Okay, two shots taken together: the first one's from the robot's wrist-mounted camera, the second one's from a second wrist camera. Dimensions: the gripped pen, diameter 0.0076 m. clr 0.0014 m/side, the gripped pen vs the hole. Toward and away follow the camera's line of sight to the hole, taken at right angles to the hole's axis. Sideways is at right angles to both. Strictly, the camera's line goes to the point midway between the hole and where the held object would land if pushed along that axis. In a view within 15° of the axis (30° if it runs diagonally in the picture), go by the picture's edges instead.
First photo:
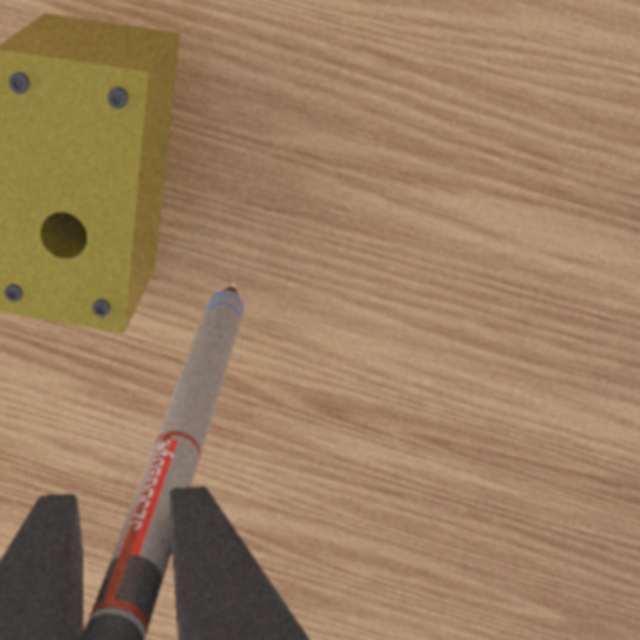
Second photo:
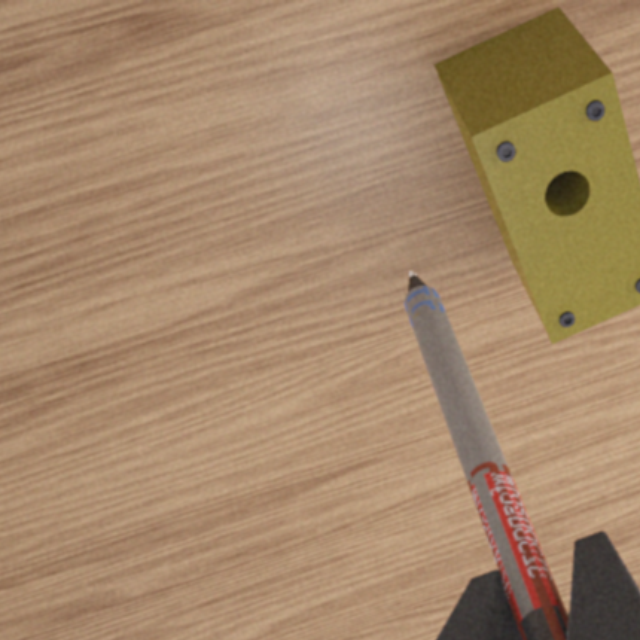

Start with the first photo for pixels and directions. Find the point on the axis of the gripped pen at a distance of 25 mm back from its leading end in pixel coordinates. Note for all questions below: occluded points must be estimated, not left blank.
(215, 337)
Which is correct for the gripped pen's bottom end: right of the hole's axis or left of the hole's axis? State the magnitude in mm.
right, 36.3 mm
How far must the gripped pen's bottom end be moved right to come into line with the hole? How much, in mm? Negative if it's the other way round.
-36.3
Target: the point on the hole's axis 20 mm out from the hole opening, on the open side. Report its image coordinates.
(38, 271)
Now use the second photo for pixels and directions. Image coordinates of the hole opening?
(567, 194)
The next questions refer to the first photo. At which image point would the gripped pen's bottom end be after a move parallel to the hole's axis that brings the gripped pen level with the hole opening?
(236, 274)
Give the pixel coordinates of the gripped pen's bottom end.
(233, 285)
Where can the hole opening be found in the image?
(63, 235)
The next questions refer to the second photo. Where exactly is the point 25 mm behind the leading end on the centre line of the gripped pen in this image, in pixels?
(436, 338)
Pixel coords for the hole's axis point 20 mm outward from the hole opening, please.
(596, 240)
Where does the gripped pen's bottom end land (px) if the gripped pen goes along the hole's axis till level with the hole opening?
(405, 257)
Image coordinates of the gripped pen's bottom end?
(411, 272)
